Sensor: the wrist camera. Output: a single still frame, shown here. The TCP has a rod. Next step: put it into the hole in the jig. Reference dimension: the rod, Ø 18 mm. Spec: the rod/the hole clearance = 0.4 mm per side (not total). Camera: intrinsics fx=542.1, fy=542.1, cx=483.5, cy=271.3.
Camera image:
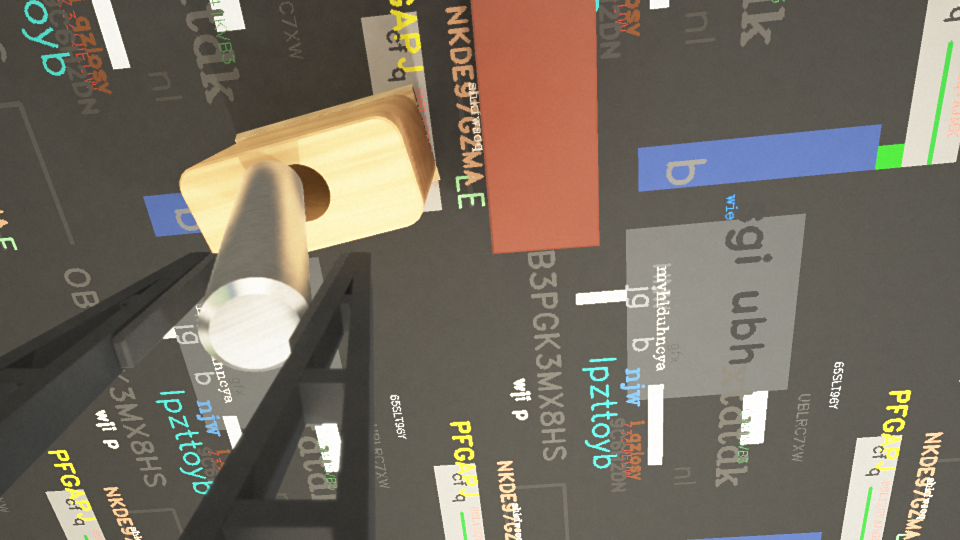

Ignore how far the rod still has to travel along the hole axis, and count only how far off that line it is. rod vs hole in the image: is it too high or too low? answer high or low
high

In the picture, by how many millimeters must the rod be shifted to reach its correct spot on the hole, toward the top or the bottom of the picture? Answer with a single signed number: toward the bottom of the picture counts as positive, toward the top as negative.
+3 mm

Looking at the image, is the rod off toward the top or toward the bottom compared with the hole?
It's off toward the top of the image.

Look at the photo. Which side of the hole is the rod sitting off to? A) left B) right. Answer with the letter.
A

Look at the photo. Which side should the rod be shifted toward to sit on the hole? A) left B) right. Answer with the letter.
B

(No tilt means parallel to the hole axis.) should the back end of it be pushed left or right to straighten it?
left

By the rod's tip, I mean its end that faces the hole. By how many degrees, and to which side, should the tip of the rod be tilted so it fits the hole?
18° to the right
